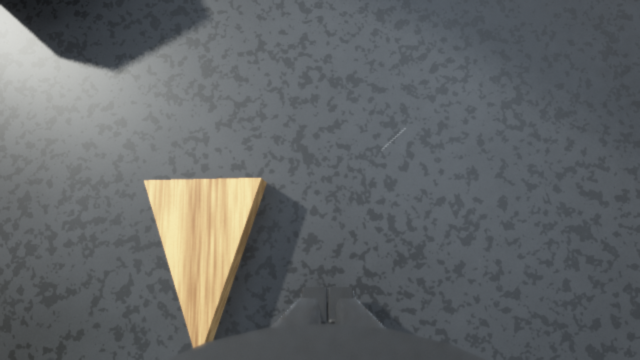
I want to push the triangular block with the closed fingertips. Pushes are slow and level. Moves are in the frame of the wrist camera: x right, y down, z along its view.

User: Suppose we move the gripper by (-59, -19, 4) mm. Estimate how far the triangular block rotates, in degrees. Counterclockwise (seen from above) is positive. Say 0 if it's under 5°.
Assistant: -57
